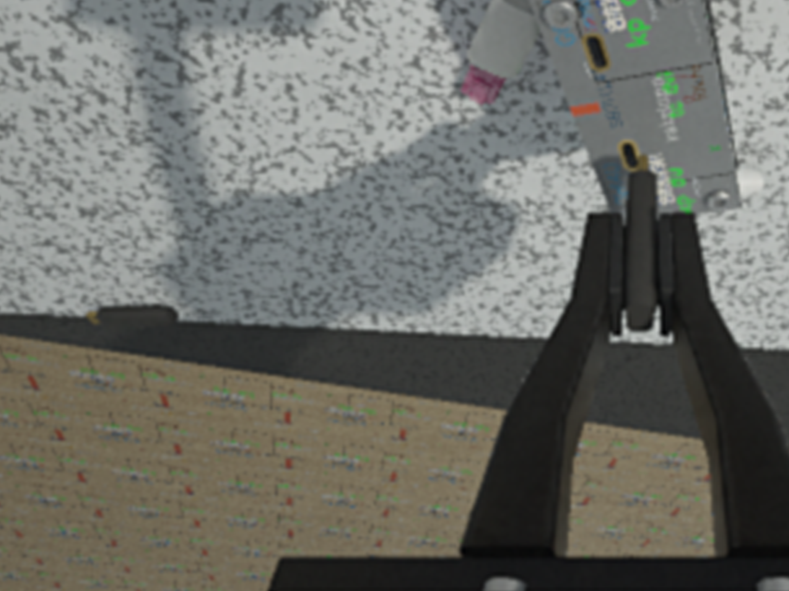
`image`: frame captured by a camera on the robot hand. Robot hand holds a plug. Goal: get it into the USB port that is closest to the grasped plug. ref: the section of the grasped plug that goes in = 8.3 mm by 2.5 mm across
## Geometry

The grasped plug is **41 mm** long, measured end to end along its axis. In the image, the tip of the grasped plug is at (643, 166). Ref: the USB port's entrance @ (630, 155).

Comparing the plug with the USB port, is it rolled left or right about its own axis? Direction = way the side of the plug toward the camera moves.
Right
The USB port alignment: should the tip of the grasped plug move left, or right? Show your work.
Leading end at (643, 166), USB port at (630, 155)
Gap along the axis ≈ 4.8 mm
Pushed straight in, it lands at (643, 152)
Its miss has a component of 13.1 px right
Scale that way ≈ 4.1 px/mm
Offset = 13.1 / 4.1 = 3.2 mm
Final answer: Left
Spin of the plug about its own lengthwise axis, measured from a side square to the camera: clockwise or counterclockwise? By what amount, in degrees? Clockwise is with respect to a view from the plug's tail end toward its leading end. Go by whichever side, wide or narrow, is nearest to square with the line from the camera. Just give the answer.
1° counterclockwise
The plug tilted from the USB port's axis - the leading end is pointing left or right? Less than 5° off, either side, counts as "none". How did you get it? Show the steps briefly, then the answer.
Leading end at (643, 166)
30 mm back along its center line: (640, 270)
If it were straight, that would be at (643, 272)
The difference has a component of 2.6 px left
At about 4.96 px/mm, that's 2.6 / 4.96 = 0.5 mm
Its tail end leans asin(0.5 / 30) = 1° that way, so its leading end points right
Final answer: none
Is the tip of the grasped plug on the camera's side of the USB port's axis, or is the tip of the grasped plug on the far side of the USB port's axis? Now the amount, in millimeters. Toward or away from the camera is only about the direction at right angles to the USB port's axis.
1.2 mm to the camera's side
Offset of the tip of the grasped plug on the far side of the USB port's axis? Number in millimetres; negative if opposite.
-1.2
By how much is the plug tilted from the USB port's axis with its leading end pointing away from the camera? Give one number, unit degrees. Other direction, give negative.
1
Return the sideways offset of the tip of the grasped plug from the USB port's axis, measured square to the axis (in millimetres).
3.4
